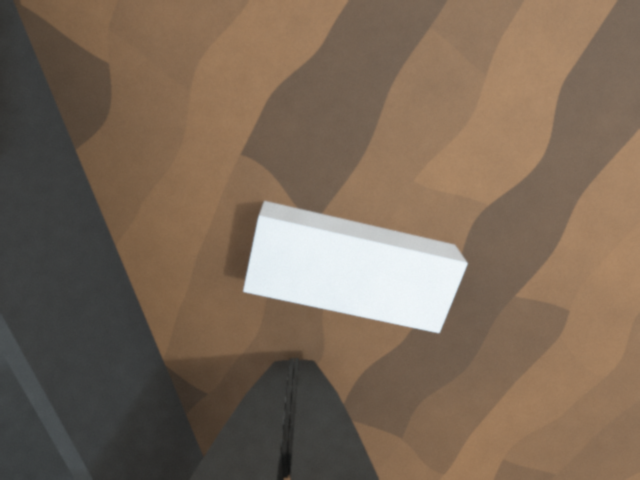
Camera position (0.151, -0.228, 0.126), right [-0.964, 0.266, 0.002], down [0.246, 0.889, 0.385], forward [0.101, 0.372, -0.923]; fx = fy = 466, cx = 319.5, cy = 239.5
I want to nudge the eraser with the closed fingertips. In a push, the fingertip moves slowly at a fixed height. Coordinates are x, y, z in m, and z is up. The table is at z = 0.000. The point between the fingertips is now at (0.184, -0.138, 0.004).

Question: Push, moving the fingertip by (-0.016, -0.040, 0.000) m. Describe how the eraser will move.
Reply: It slides, and turns clockwise by about 35° (seen from above).
